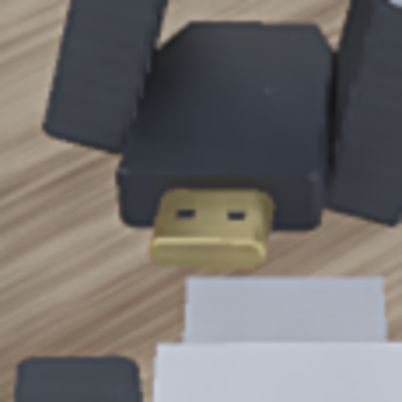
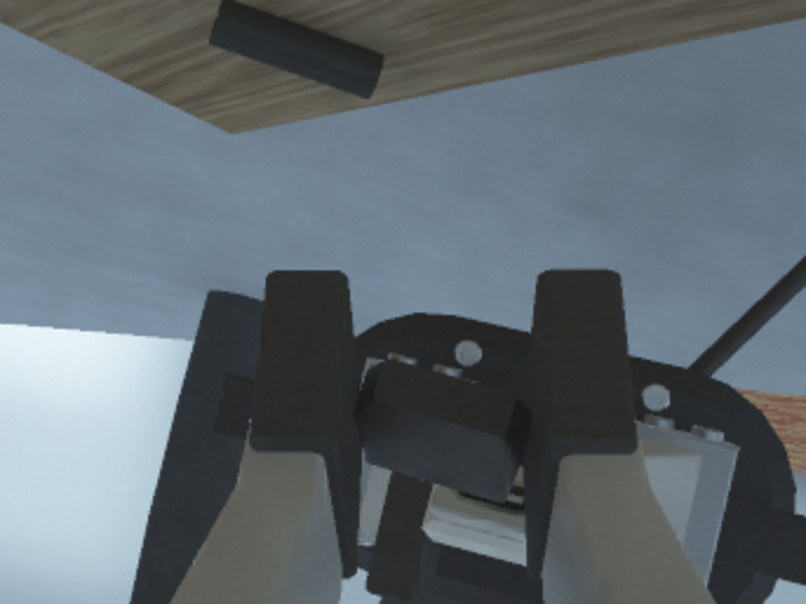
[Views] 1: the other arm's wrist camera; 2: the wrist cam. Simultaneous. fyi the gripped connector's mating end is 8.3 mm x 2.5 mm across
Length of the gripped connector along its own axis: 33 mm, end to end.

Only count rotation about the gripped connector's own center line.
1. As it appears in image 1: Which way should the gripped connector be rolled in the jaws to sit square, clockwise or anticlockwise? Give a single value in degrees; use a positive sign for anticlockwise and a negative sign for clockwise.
-16.1

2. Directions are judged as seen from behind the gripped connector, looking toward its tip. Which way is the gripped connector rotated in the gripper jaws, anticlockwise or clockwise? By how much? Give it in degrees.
16.1 degrees clockwise
